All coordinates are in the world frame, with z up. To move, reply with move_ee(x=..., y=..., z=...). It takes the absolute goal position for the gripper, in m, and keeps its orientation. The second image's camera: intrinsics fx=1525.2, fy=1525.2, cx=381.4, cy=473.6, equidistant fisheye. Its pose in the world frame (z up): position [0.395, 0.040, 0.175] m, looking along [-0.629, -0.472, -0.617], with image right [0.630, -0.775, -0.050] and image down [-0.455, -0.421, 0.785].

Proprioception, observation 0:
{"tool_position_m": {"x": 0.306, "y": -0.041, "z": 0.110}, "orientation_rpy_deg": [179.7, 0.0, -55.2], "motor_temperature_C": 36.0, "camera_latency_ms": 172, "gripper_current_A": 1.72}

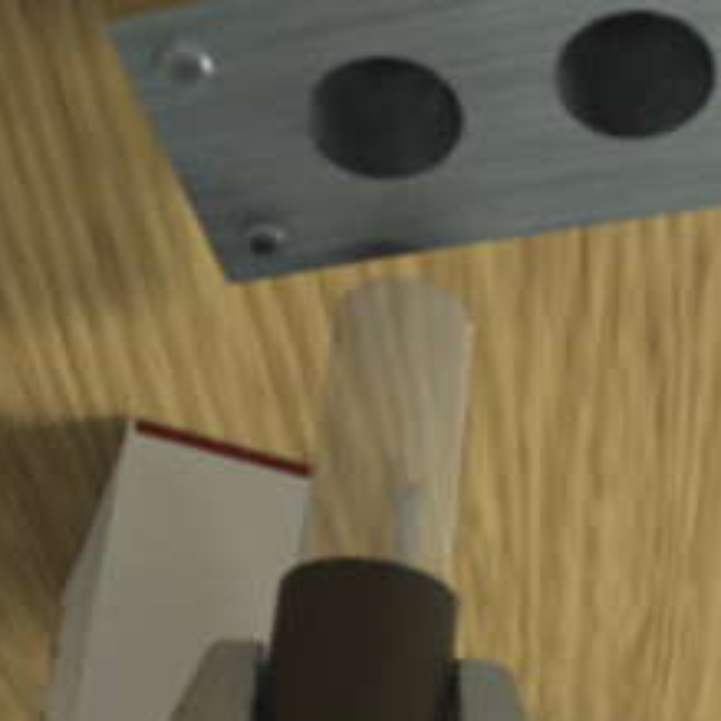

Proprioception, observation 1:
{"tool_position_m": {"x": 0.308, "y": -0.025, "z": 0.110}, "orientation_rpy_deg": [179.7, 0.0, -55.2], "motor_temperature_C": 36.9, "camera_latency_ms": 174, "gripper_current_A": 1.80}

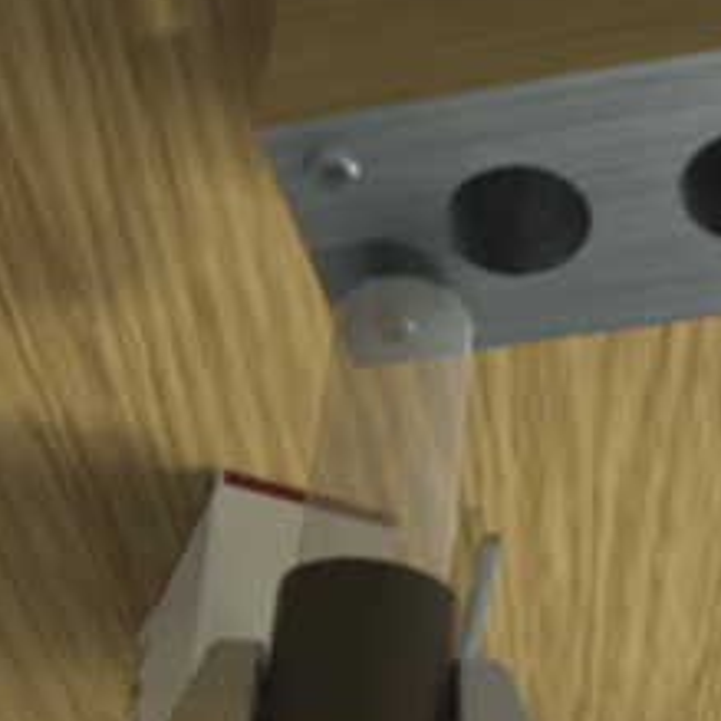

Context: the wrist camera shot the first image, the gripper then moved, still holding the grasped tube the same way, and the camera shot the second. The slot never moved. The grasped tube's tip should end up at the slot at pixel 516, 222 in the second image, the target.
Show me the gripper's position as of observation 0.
{"x": 0.306, "y": -0.041, "z": 0.110}
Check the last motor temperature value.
36.9 C
